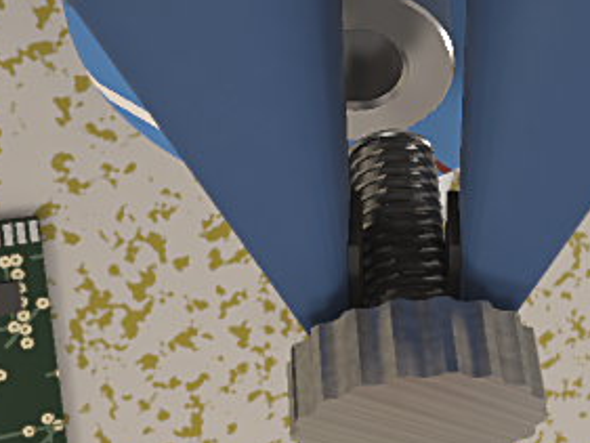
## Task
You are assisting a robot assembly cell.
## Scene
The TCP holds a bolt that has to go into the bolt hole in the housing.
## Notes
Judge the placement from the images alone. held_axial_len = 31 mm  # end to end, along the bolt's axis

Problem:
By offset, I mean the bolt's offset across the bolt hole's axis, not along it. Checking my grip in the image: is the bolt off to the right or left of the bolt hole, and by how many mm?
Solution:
Right, 3.2 mm
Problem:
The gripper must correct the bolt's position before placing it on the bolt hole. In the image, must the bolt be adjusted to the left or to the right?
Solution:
To the left
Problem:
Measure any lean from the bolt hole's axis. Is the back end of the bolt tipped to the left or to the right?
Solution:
right
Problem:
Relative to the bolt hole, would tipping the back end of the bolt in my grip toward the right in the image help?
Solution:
No
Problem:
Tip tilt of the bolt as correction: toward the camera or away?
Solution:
As correction, the tip should be tilted 9° away from the camera.
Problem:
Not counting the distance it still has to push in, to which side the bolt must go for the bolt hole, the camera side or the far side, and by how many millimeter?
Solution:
To the camera side, 2.7 mm.
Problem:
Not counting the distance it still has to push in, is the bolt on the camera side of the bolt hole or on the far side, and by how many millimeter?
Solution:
On the far side, 2.7 mm.
